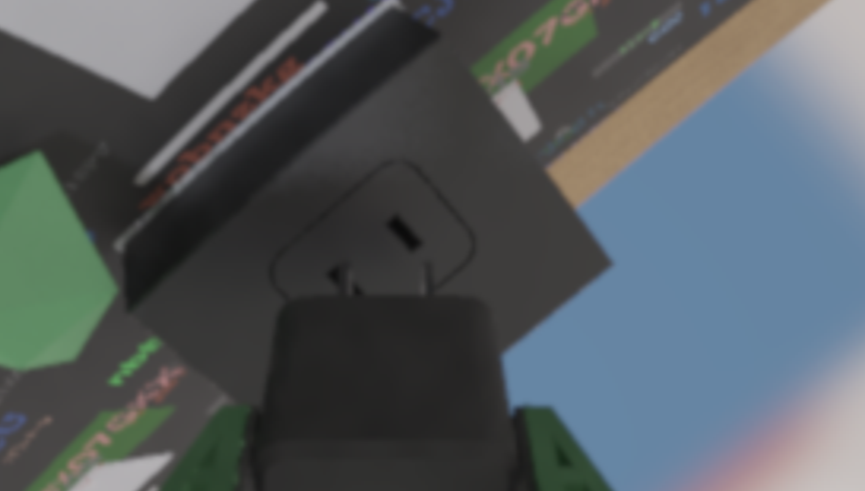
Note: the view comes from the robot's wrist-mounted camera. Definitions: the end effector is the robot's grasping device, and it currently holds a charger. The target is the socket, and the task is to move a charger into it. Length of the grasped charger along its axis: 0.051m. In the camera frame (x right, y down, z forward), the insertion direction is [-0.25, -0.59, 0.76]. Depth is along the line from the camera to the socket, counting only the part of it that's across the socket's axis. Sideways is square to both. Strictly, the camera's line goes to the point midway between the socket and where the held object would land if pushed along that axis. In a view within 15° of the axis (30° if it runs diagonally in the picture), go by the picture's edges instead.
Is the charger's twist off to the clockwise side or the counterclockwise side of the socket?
clockwise
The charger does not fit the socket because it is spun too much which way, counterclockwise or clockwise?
clockwise
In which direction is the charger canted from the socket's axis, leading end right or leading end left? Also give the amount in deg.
Right, 15°
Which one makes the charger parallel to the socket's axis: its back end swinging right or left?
Right
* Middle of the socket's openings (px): [374, 258]
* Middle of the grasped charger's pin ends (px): [386, 276]
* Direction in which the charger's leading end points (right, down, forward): [0.00, -0.68, 0.73]
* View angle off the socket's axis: 28°
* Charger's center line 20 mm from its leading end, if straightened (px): [422, 335]
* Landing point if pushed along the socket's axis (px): [376, 260]
